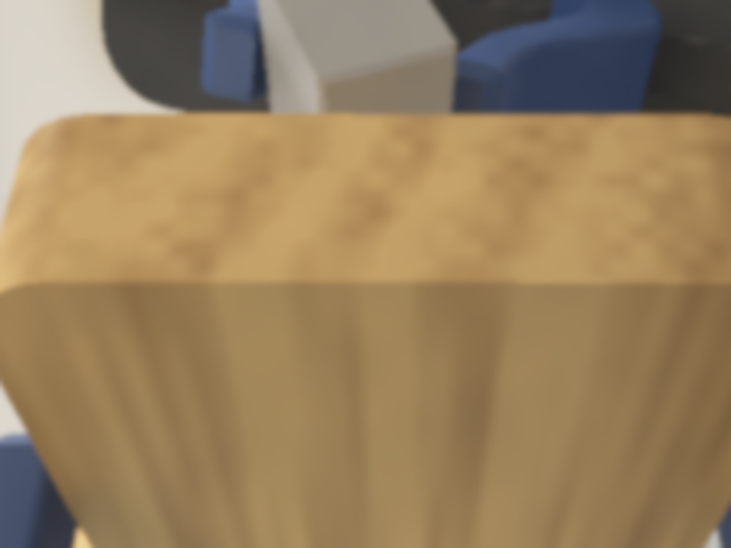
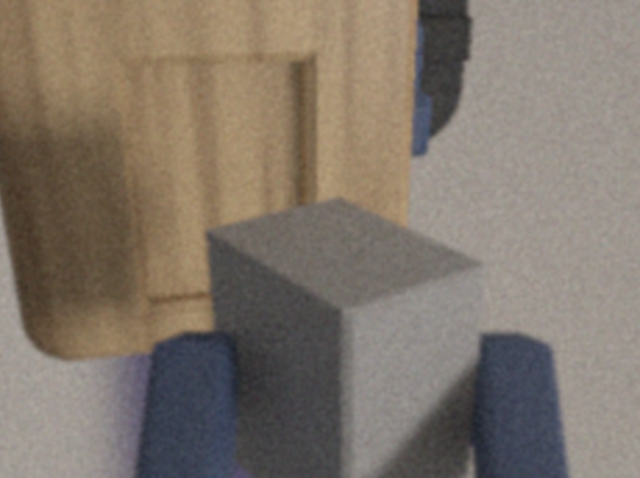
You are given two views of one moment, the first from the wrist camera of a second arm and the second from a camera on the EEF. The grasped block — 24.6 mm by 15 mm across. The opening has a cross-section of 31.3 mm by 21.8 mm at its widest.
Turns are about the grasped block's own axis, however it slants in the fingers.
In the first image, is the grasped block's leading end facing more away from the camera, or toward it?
Toward
